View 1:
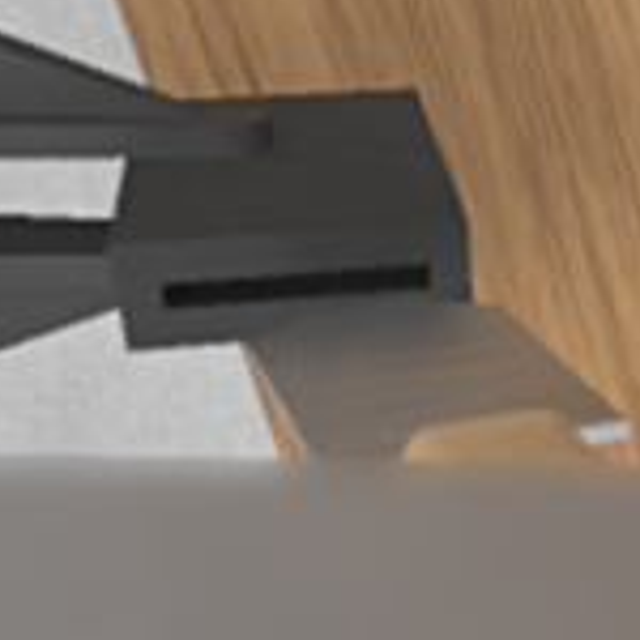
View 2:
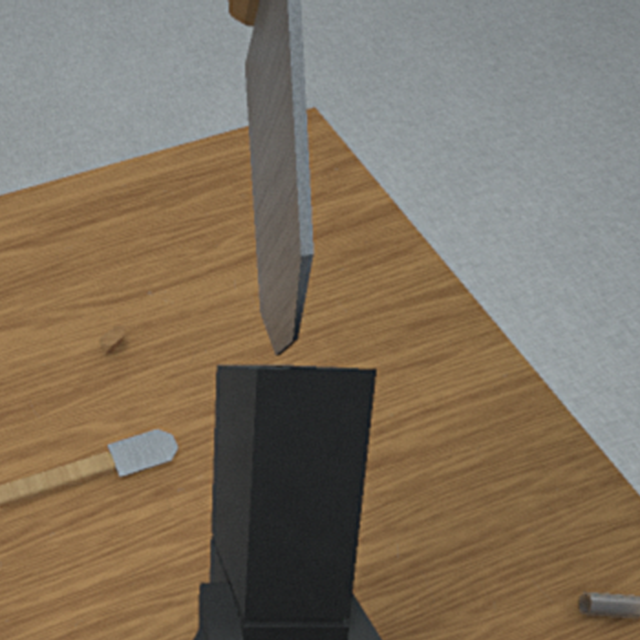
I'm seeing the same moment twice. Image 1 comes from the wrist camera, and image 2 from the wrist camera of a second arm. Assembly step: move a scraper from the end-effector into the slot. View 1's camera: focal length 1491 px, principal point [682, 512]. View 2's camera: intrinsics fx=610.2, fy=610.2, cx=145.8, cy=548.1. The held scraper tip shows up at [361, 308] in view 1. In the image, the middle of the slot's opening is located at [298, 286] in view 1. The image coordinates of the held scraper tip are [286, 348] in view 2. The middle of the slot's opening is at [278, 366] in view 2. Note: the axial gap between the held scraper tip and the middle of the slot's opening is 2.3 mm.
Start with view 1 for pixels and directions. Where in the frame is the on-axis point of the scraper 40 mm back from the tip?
[468, 438]
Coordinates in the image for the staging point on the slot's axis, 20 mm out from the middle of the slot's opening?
[306, 363]
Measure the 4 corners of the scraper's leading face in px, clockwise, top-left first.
[310, 312], [410, 298], [411, 304], [310, 318]
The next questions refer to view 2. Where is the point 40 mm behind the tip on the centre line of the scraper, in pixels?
[268, 30]
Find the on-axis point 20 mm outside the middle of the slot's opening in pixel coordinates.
[289, 192]
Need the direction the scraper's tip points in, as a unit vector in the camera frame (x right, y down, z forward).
[0.09, 0.99, 0.13]
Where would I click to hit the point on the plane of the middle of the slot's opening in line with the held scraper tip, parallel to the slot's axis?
[284, 366]
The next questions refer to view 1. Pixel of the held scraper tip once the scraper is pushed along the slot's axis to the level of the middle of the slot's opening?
[359, 300]
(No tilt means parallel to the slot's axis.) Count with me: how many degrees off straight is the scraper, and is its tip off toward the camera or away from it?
5 degrees, away from the camera.
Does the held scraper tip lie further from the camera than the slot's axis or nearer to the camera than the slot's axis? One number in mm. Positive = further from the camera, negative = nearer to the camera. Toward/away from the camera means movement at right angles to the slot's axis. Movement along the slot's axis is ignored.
2
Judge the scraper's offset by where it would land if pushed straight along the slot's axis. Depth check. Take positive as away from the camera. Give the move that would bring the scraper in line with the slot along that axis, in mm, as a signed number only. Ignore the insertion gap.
-2
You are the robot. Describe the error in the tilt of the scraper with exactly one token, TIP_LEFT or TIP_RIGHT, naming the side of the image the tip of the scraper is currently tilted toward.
TIP_LEFT
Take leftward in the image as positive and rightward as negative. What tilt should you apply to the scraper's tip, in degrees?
-10°
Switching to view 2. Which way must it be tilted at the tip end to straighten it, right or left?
left
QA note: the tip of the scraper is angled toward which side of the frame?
Right
